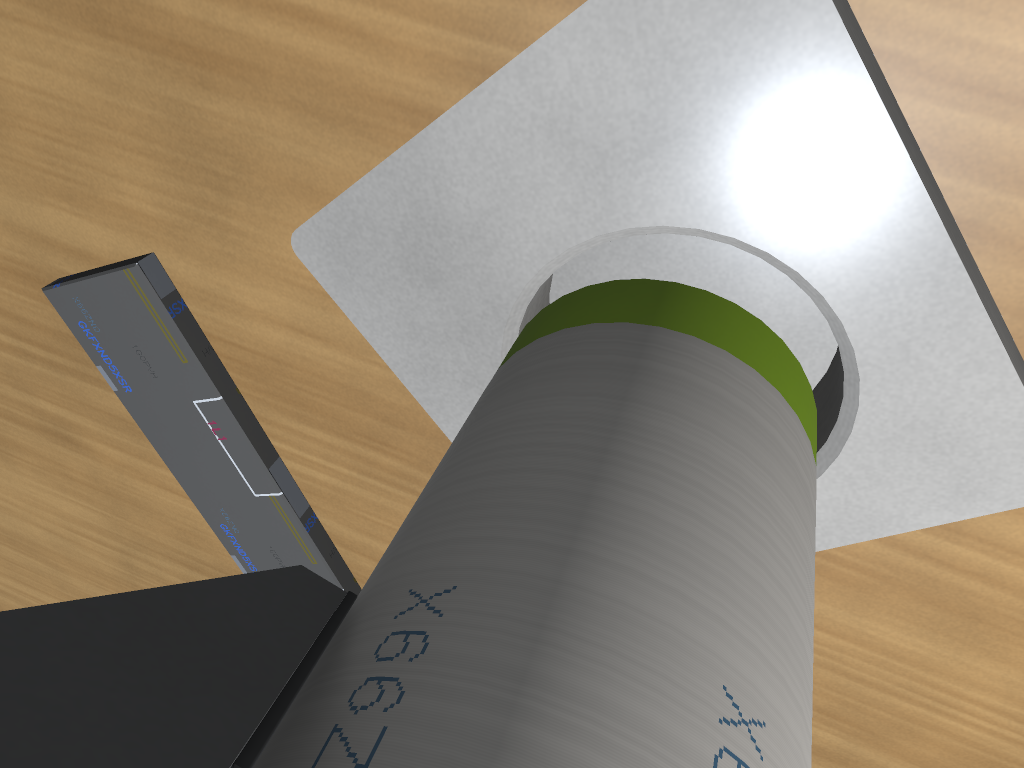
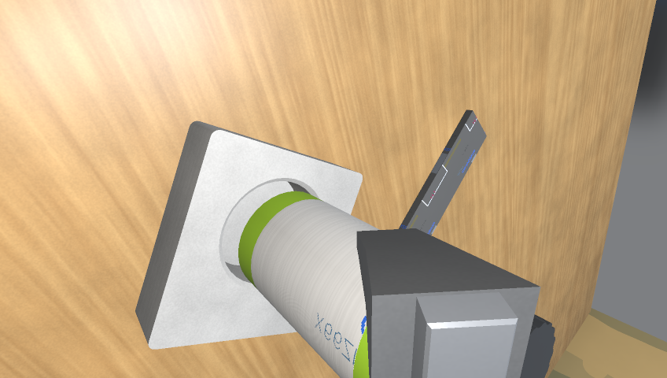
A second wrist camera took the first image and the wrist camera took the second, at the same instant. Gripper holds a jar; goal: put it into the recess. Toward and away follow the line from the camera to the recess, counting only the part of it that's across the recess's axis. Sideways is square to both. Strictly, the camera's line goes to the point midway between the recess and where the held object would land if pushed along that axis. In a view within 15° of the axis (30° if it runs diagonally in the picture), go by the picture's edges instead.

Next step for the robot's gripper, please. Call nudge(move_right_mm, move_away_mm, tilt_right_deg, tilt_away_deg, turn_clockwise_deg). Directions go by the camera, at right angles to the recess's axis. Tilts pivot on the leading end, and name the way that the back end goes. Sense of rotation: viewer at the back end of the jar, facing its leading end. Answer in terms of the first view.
nudge(1.2, -1.2, 0, 0, 0)
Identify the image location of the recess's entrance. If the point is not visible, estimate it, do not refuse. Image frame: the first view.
(666,390)
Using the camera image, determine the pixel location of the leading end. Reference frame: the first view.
(652,410)
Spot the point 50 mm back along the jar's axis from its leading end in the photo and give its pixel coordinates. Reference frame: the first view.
(563,700)
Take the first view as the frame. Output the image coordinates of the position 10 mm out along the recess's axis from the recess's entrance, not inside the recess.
(654,429)
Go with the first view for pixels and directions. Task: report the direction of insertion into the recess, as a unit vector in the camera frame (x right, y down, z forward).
[0.33, -0.56, 0.76]
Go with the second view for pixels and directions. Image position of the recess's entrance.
(276,235)
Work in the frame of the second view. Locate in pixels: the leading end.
(284,239)
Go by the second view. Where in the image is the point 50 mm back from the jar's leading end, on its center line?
(358,294)
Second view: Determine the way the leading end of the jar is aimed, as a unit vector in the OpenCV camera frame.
[-0.62, -0.28, 0.74]
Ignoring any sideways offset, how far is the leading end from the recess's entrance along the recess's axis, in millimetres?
4 mm
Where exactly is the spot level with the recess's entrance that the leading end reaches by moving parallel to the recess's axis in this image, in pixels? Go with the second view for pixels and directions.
(279,235)
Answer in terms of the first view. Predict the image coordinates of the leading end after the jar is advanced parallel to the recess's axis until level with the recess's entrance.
(657,393)
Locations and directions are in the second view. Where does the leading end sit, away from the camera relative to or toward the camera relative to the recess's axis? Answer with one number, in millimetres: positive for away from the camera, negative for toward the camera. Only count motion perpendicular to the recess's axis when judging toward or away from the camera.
2
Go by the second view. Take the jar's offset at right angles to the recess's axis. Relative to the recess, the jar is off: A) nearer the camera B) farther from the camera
B
